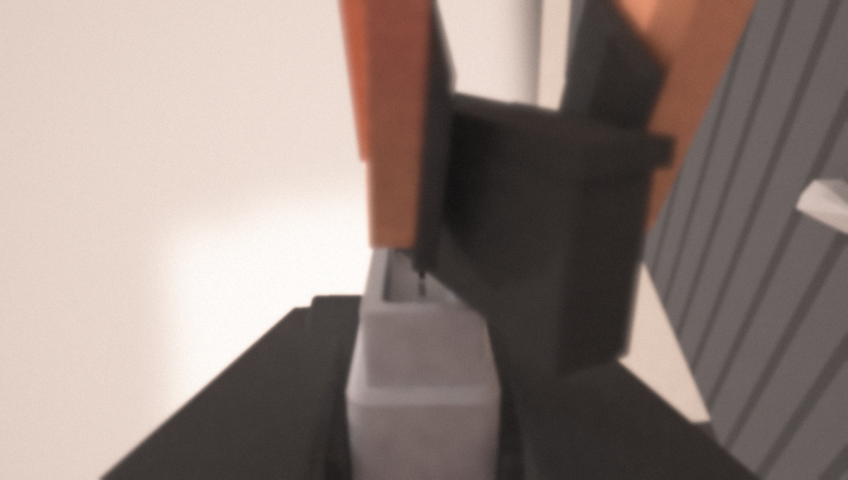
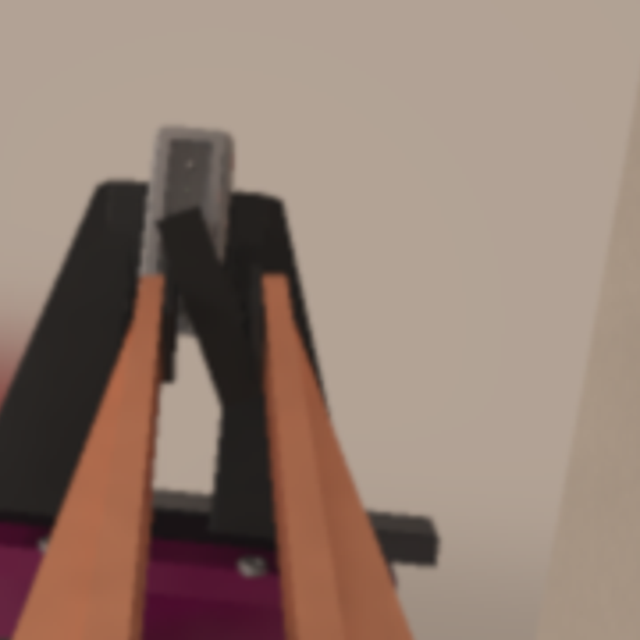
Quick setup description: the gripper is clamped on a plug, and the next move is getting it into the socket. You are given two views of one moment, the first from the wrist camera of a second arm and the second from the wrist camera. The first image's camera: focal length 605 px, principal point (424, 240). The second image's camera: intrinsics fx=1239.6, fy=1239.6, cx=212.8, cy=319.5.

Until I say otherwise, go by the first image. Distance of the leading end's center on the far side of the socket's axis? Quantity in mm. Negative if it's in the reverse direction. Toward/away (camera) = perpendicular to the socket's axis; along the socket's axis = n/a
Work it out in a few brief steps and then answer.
Leading end at (487, 291), socket at (421, 244)
Gap along the axis ≈ 0.3 mm
Pushed straight in, it lands at (487, 293)
Its miss has a component of 48.4 px toward the camera
Scale that way ≈ 3.91 px/mm
Offset = 48.4 / 3.91 = 12.4 mm
Answer: -12.4

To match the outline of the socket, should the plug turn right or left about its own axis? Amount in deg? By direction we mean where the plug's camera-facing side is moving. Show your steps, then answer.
Across its leading end, its midline runs from (454, 297) to (519, 284)
Matched to the socket, that would run from (449, 290) to (525, 291)
So it's rolled about 25° right
Answer: left, 25°

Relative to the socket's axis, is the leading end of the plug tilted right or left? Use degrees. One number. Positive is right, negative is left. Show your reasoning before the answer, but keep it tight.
Leading end at (487, 291)
10 mm back along its center line: (493, 180)
If it were straight, that would be at (490, 180)
The difference has a component of 2.8 px right
At about 12.15 px/mm, that's 2.8 / 12.15 = 0.2 mm
Its back end leans asin(0.2 / 10) = 1° that way, so its leading end points left
Answer: -1

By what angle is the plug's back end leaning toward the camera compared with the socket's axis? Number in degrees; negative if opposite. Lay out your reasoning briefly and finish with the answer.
Leading end at (487, 291)
10 mm back along its center line: (493, 180)
If it were straight, that would be at (490, 180)
The difference has a component of 0.3 px away from the camera
At about 3.13 px/mm, that's 0.3 / 3.13 = 0.1 mm
Its back end leans asin(0.1 / 10) = 1° that way, so its leading end points toward the camera
Answer: -1

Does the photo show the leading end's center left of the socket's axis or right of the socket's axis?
right

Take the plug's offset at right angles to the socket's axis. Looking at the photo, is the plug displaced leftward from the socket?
No

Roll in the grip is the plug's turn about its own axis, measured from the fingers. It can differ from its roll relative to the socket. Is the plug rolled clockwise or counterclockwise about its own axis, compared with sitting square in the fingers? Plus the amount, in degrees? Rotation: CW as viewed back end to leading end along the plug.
counterclockwise, 20°
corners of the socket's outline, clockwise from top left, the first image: (393, 206), (448, 205), (464, 302), (380, 303)
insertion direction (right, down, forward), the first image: [0.01, 0.94, 0.34]
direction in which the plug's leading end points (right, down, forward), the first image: [-0.01, 0.94, 0.33]
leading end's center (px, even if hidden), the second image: (210, 309)
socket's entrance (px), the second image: (182, 227)
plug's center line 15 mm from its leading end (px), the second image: (210, 307)
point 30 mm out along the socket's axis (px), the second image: (172, 209)
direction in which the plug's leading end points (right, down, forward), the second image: [0.00, 0.01, 1.00]
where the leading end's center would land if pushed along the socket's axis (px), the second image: (210, 309)

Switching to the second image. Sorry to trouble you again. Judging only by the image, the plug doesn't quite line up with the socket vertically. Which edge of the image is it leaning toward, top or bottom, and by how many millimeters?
Bottom, 13.2 mm

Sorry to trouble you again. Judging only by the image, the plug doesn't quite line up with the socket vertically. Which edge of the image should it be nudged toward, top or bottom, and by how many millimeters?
Top, 13.2 mm
